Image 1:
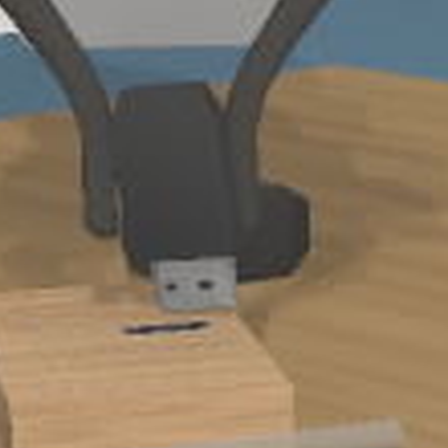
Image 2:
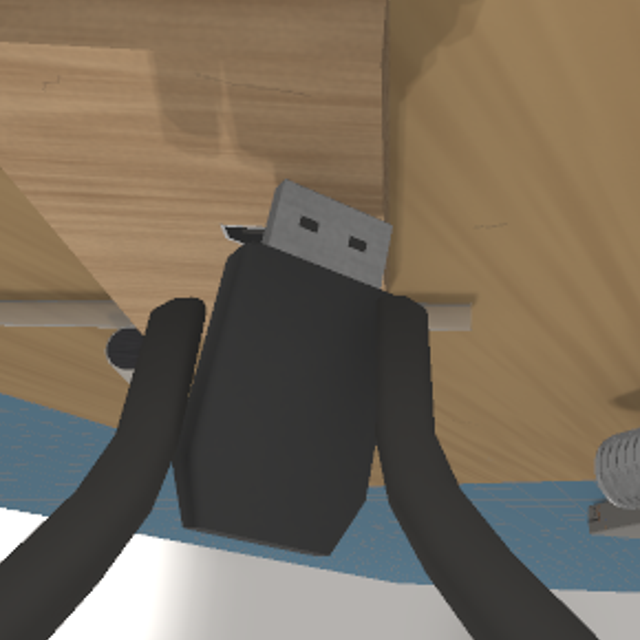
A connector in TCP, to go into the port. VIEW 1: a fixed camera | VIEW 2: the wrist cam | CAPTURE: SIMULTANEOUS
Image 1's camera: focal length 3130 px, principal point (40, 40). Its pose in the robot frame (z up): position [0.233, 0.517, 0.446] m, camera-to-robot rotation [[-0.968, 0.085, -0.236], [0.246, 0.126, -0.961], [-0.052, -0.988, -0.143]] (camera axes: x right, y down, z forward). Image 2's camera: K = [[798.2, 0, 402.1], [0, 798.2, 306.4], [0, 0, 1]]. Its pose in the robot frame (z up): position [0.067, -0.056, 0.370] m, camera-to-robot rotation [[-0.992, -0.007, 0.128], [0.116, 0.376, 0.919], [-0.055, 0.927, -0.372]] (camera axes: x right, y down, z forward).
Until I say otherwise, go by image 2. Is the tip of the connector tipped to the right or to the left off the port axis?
Right
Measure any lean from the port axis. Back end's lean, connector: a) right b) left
b
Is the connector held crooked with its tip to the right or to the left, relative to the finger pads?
Right
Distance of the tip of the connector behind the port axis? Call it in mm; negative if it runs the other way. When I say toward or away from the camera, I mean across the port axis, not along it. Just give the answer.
-11.2
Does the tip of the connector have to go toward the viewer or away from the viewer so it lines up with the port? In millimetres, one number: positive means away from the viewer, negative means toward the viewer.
11.2
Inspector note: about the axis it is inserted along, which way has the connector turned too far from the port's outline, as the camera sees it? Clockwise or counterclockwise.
clockwise
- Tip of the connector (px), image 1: (196, 306)
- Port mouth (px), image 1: (166, 328)
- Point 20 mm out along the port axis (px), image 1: (160, 209)
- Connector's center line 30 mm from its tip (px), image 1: (169, 133)
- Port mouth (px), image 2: (284, 238)
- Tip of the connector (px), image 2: (332, 208)
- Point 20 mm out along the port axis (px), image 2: (266, 388)
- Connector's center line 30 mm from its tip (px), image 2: (275, 462)
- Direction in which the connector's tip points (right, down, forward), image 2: [0.16, -0.91, 0.37]
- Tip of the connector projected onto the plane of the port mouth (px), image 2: (332, 202)
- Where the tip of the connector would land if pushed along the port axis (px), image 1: (196, 311)
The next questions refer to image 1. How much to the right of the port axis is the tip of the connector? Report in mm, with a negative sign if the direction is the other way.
5.3
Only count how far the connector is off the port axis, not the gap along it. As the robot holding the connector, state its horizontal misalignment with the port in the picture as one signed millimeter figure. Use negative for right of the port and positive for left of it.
-5.3 mm
